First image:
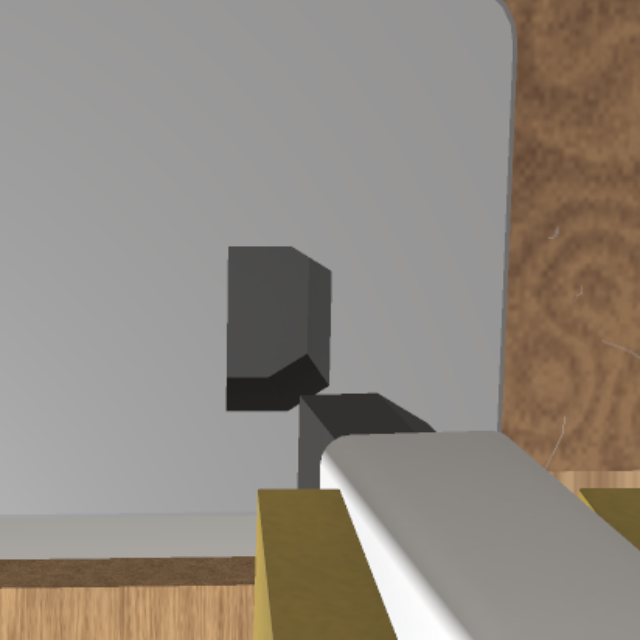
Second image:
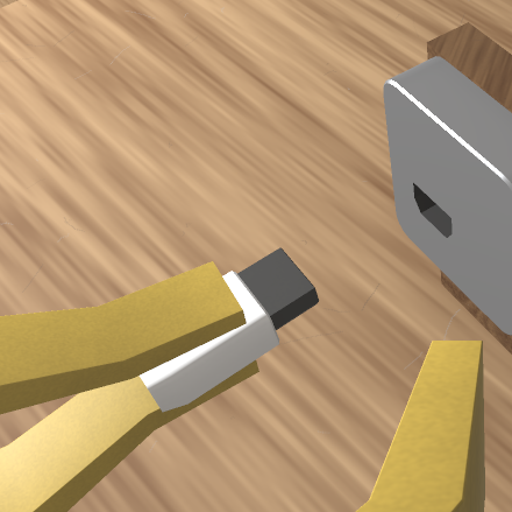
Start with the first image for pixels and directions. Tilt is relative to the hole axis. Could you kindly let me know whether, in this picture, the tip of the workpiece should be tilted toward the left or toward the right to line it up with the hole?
The tip should be tilted toward the right.
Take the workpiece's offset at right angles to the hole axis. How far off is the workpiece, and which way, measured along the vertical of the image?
3.7 mm toward the bottom
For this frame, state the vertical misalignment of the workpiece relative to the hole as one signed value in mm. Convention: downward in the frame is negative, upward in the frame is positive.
-3.7 mm
